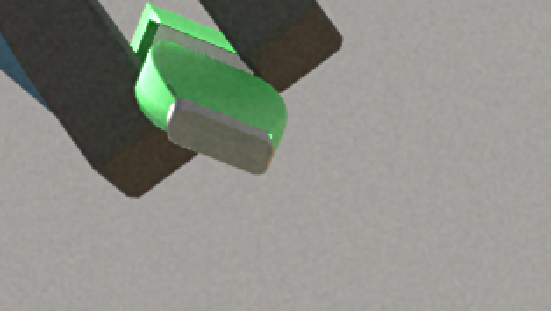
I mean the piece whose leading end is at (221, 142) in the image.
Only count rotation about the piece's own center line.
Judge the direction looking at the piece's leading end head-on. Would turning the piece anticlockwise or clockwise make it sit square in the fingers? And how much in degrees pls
Clockwise, 32°
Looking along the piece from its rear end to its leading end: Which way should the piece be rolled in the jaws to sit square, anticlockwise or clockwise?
Anticlockwise
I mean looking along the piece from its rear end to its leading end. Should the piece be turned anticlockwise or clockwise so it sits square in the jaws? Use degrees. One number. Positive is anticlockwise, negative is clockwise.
32
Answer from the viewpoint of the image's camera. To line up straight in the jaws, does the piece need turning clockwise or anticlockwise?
Clockwise
